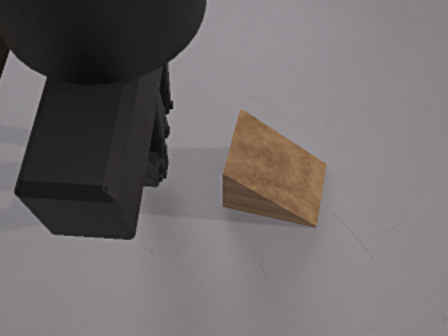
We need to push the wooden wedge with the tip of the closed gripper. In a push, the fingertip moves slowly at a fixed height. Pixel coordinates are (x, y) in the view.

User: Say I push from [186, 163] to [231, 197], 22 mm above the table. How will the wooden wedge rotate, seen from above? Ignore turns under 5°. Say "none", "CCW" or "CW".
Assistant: CCW
